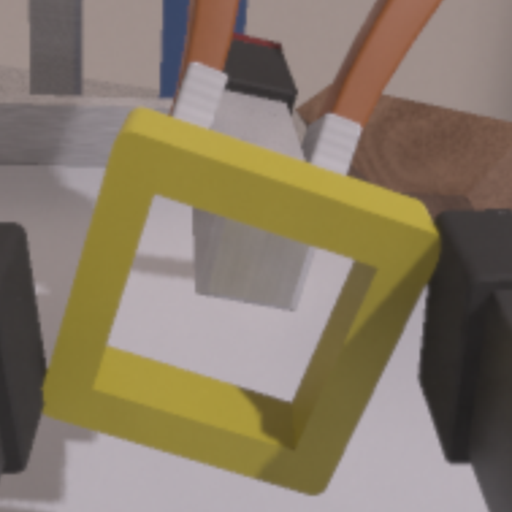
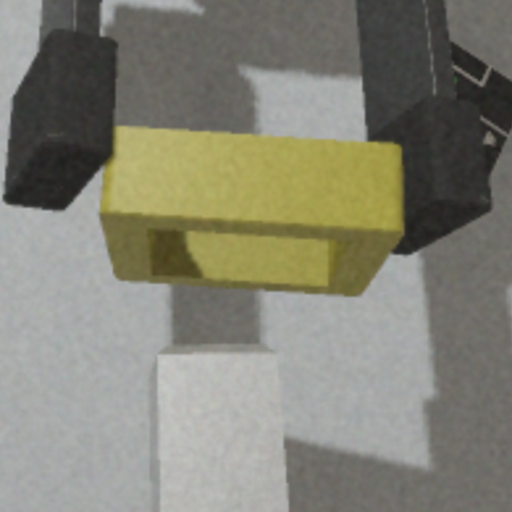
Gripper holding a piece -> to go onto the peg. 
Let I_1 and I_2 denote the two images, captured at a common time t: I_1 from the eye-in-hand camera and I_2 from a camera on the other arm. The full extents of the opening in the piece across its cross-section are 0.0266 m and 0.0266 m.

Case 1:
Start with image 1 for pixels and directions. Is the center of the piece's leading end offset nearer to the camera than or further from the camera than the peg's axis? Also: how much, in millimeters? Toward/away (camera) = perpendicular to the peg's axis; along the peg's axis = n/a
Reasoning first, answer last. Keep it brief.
Image 1: leading end at (231, 290), peg at (259, 262)
Image 2: leading end at (243, 259), peg at (209, 355)
Let g be the gap along the axis, d the offset away from image 1's camera, and s the offset to the right in image 1
s ≈ -4.3 mm
In image 1 it looks 2.9 mm out along the axis: 0.48 g + 0.88 d + 0.03 s = 2.9
In image 2 it looks 12.5 mm out along the axis: 0.98 g - 0.19 d + 0.1 s = 12.5
Solving: g = 12.5 mm, d = -3.4 mm
So: 3.4 mm nearer
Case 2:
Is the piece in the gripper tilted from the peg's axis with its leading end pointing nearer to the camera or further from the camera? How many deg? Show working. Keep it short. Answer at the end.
If it were straight, the piece would be seen about 30° from end-on
It's seen about 25° from end-on
Its tail end leans 30 - 25 = 5° nearer to the camera, so its leading end points further from the camera
So: 5 degrees further
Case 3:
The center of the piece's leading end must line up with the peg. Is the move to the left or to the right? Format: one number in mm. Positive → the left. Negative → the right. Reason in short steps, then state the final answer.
Leading end at (231, 290), peg at (259, 262)
Gap along the axis ≈ 12.6 mm
Pushed straight on, it lands at (226, 246)
Its miss has a component of 30.3 px to the left
Scale that way ≈ 7.0 px/mm
Offset = 30.3 / 7.0 = 4.3 mm
So: -4.3
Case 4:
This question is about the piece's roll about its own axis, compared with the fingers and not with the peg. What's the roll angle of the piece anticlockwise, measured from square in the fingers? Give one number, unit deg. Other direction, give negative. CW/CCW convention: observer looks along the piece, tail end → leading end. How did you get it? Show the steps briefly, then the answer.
Across its leading end, its midline runs from (89, 244) to (369, 334)
Square in the fingers, that would run from (85, 292) to (380, 288)
So it's rolled about 20° clockwise
So: -20
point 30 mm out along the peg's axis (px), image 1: (280, 385)
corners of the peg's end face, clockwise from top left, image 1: (227, 215), (313, 232), (290, 307), (207, 292)
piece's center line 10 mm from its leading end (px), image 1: (229, 325)
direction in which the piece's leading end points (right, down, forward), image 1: [0.05, -0.45, 0.89]
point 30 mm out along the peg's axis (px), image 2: (199, 148)
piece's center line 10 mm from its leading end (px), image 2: (246, 190)
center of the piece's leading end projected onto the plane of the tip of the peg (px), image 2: (249, 352)
